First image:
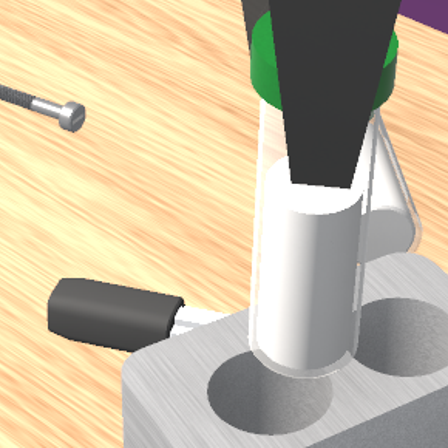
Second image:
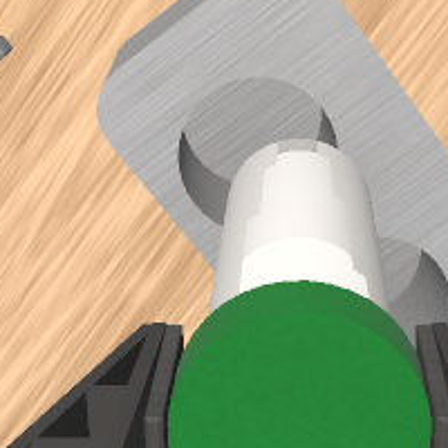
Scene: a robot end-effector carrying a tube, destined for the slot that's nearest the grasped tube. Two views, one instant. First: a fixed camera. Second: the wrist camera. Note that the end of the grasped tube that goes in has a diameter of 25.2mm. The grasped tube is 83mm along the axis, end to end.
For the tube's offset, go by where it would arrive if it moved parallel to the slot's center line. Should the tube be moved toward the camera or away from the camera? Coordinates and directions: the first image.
toward the camera

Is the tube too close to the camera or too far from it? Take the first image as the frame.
Too far

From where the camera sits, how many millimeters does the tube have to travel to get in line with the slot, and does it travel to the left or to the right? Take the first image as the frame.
7.3 mm, to the left

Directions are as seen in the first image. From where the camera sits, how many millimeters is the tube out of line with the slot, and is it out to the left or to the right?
7.3 mm, to the right

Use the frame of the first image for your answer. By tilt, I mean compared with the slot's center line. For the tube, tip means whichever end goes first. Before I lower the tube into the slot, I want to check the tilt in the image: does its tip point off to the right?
No

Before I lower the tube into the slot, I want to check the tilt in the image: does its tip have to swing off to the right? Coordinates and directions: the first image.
Yes

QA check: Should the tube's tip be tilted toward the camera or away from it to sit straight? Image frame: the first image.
The tip should be tilted 4° toward the camera.

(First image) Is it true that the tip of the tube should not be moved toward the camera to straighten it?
No
